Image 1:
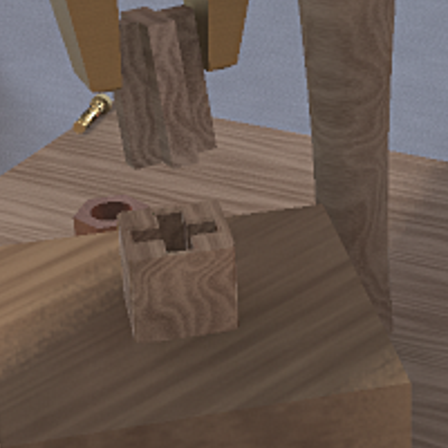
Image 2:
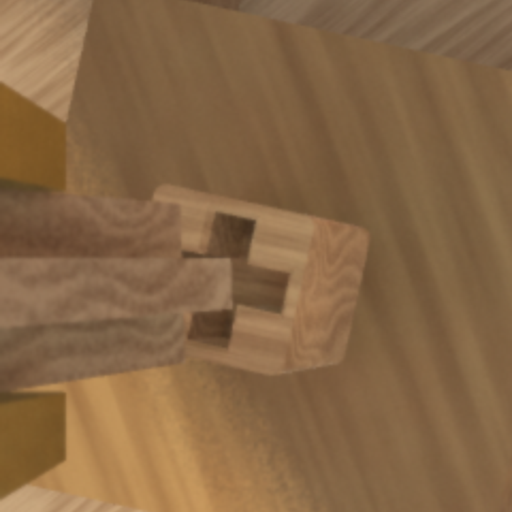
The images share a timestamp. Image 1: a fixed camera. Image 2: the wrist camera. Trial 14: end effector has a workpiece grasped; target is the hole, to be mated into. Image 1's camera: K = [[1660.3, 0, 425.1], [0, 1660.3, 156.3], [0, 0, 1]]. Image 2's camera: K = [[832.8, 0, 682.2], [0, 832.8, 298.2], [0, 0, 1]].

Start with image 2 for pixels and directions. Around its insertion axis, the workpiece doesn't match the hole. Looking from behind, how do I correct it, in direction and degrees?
Clockwise by 12.4°
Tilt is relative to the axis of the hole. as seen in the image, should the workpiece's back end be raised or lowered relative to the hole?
it should be raised.
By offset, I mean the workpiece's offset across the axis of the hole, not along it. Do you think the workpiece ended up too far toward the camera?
Yes
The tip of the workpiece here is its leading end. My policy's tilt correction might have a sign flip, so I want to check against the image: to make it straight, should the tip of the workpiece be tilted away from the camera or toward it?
The tip should be tilted away from the camera.
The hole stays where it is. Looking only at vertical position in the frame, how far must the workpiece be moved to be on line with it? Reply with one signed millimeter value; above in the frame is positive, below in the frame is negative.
+1 mm
